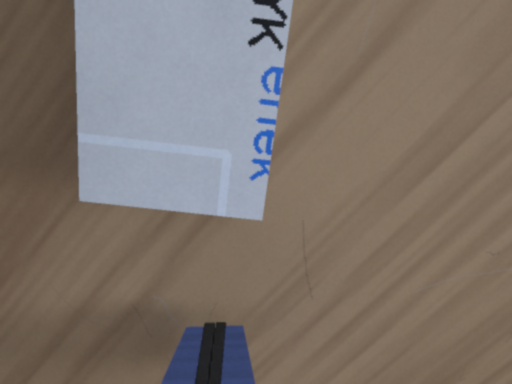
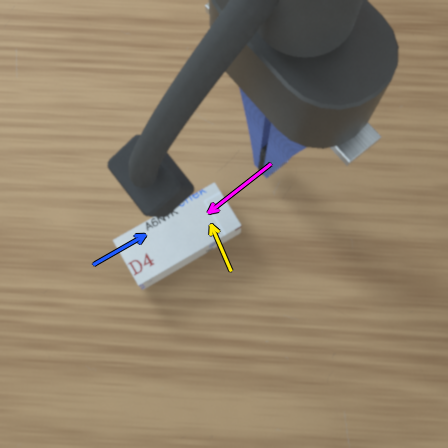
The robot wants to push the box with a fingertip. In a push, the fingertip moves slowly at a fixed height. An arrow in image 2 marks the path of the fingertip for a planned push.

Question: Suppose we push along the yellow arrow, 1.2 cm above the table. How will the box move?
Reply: It slides, and turns counterclockwise by about 25° (seen from above).

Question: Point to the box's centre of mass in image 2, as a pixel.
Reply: (178, 236)
